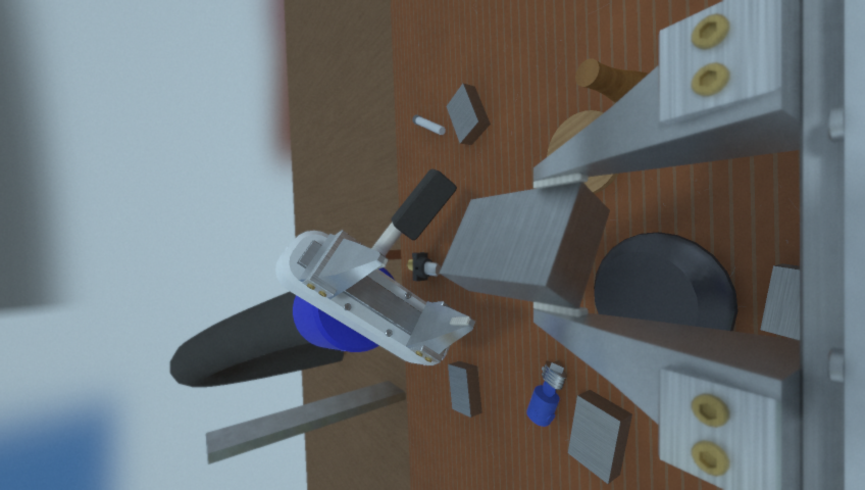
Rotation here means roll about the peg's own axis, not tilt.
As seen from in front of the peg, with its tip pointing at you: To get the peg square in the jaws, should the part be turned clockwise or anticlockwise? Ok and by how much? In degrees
Clockwise, 28.3°
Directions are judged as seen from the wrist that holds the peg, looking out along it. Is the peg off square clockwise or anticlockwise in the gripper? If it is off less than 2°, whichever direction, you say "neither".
Clockwise
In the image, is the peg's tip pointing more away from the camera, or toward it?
Away
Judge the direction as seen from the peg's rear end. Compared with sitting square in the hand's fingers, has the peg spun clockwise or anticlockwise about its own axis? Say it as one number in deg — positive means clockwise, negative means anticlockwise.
+28.3
